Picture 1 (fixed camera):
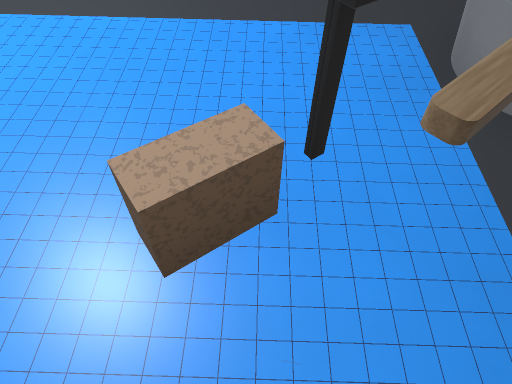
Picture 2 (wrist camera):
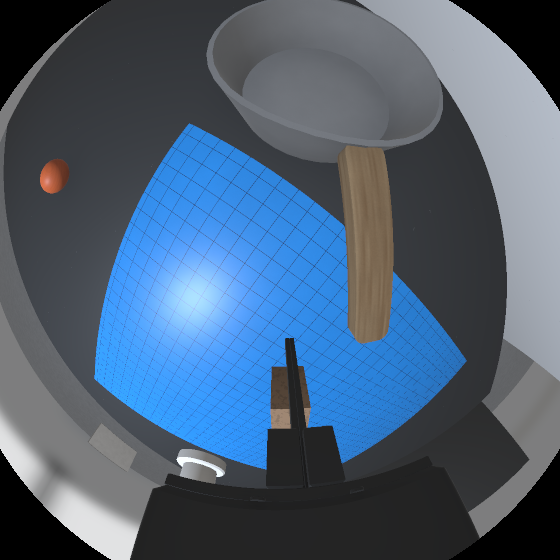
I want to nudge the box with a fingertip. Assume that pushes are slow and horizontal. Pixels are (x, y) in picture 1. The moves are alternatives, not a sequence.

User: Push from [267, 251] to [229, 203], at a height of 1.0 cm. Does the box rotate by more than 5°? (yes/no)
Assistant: yes

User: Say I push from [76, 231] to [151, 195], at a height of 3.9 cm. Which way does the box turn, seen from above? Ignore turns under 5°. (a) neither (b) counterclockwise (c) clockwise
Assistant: a

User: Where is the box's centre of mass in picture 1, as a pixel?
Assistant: [204, 190]

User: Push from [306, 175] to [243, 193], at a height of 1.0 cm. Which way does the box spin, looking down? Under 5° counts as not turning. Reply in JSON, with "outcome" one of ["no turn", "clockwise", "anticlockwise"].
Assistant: {"outcome": "no turn"}

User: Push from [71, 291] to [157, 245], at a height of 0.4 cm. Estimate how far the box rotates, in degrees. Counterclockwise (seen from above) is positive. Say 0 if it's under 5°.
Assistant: 0

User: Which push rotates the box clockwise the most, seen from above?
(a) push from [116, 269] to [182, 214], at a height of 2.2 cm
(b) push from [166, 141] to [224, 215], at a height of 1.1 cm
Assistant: (b)
